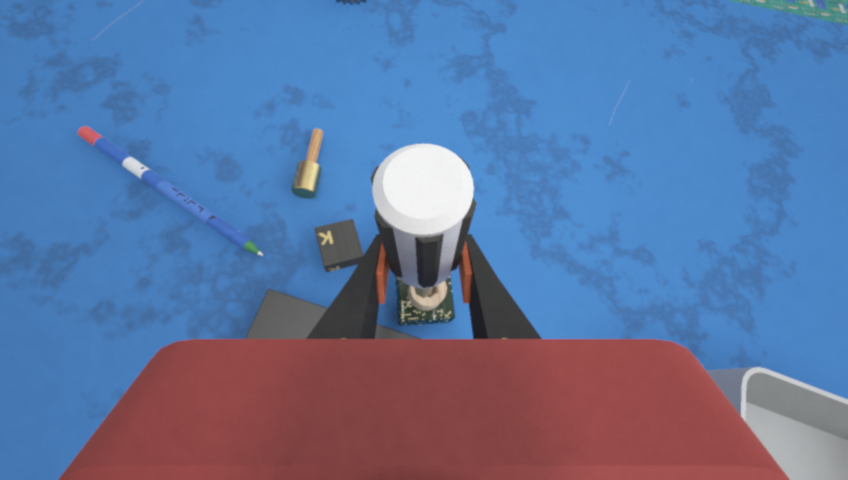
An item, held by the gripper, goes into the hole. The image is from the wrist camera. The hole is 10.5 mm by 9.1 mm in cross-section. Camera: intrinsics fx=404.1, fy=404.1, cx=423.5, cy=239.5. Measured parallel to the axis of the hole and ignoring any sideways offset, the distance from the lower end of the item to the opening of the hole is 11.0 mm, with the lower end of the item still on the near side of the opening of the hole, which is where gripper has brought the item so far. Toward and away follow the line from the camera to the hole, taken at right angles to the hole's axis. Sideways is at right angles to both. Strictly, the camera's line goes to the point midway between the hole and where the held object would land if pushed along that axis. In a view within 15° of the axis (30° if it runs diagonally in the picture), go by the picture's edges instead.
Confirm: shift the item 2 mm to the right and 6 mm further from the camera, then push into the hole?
Not yet. Tilt the item's upper end 6° to the right and 5° further from the camera, pivoting on its tip. Turn it 5° anticlockwise, as seen from its upper end. Then make that move, and slide it straight in.
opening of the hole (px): (428, 287)
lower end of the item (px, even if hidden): (423, 289)
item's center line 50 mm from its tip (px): (423, 263)
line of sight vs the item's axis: 13°
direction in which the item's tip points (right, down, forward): [0.00, 0.33, 0.94]
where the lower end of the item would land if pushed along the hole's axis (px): (420, 294)
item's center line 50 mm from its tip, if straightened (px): (439, 261)
